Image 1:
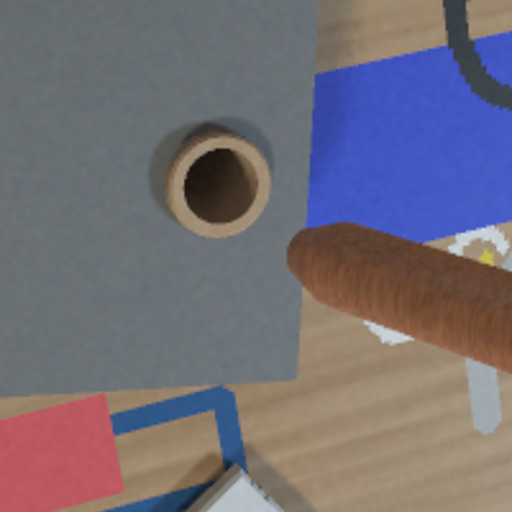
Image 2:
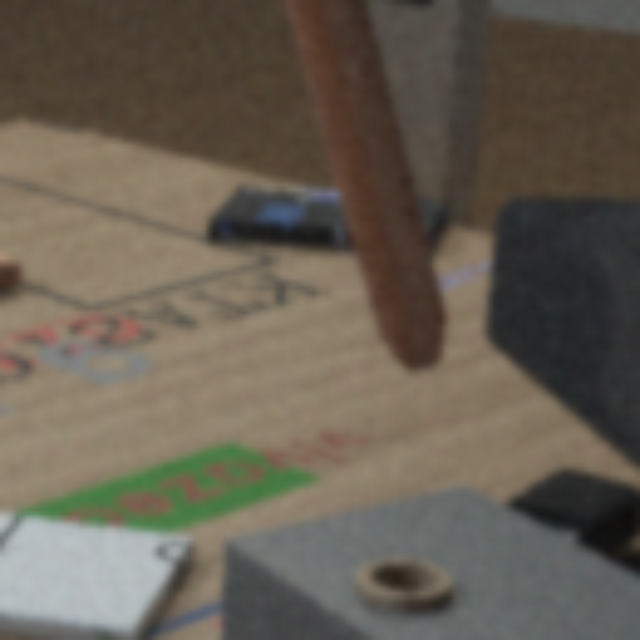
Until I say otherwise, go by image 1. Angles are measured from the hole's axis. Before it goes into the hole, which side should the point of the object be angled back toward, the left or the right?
It should be angled back toward the right.
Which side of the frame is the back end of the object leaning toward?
Right
